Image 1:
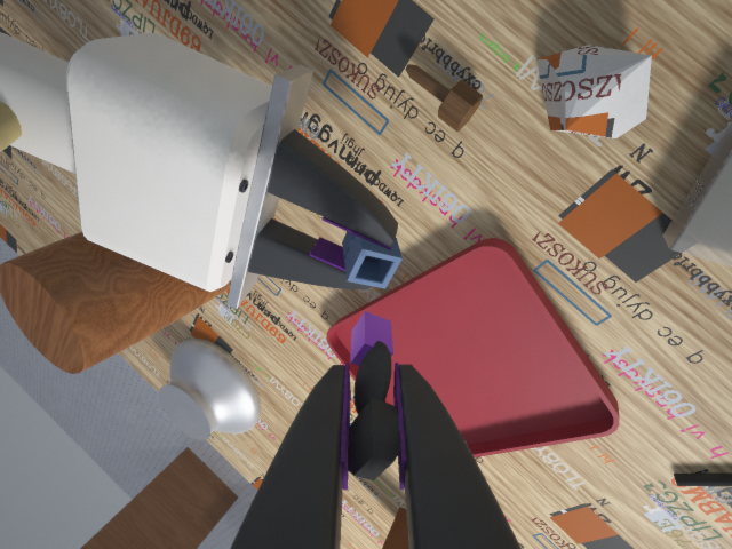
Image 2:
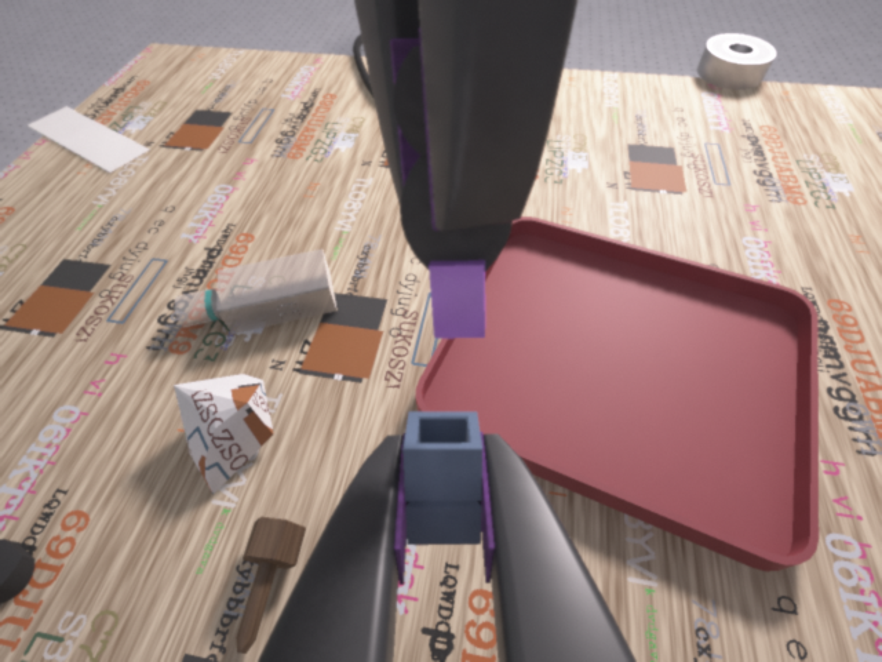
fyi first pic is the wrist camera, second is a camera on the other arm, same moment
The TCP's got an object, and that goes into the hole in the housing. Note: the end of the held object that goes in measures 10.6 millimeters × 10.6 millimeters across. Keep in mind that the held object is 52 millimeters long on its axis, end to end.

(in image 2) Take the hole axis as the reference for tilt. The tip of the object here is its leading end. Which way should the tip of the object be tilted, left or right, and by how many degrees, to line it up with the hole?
Left, 3 degrees
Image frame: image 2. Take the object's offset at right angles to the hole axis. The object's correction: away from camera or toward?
Away from the camera.
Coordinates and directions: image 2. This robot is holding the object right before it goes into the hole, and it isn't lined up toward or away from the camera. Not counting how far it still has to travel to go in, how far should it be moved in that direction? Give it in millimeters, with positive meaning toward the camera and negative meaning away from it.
-3.5 mm
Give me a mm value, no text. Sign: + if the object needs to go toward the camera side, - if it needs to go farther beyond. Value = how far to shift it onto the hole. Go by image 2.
-3.5
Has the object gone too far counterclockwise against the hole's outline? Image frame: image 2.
No
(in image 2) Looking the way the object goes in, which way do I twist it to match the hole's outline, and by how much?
Counterclockwise, 6°
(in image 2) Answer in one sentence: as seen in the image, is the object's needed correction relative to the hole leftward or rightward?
Its needed correction is leftward.
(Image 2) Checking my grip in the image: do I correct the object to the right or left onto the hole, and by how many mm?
Left, 4.2 mm
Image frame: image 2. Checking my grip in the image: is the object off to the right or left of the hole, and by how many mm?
Right, 4.2 mm
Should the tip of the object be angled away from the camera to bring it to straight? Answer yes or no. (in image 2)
no
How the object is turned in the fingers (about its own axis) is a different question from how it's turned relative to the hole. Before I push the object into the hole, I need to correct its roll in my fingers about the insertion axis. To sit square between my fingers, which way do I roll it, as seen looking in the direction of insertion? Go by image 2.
Counterclockwise
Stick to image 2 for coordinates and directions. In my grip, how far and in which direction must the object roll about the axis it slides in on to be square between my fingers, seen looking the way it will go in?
28° counterclockwise
